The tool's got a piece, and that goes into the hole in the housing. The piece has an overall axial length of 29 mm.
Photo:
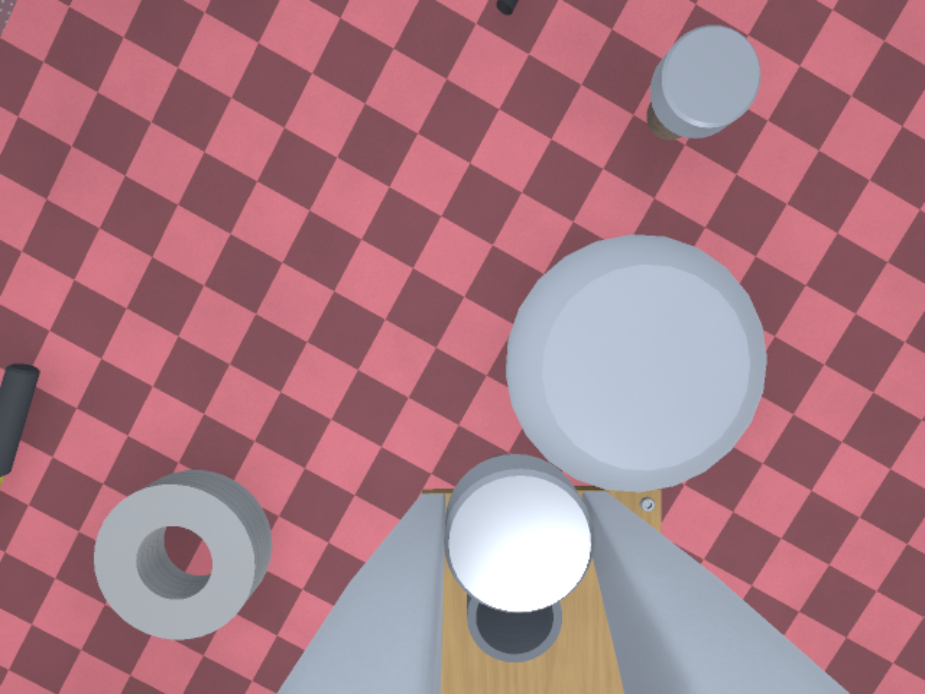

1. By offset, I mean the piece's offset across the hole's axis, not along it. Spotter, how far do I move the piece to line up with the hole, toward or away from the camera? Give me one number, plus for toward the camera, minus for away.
-41.8 mm

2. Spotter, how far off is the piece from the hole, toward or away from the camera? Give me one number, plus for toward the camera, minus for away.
+41.8 mm

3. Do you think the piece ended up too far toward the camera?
Yes
